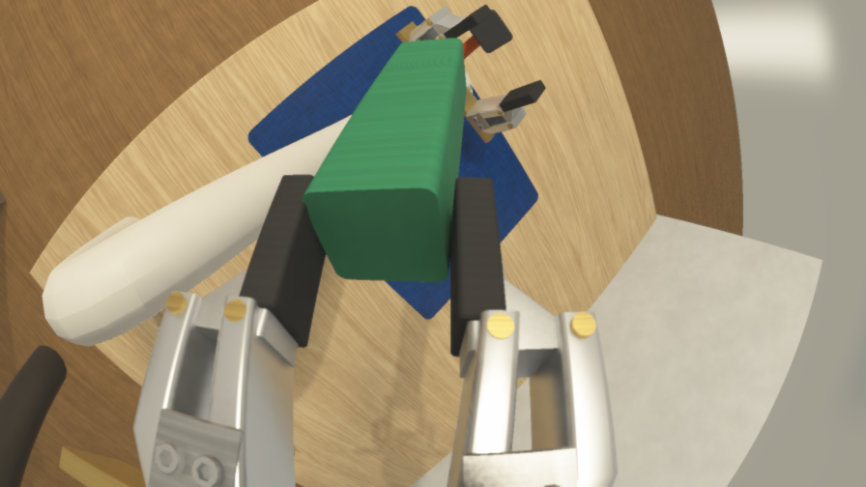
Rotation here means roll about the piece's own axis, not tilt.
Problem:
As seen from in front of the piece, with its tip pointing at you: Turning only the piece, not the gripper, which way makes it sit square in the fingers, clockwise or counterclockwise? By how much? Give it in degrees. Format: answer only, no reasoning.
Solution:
8 deg counterclockwise
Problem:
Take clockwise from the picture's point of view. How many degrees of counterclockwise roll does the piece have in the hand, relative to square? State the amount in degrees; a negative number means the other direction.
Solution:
8
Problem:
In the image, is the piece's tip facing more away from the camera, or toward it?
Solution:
away
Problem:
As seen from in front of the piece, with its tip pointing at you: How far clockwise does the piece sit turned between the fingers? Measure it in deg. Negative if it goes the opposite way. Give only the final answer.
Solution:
8
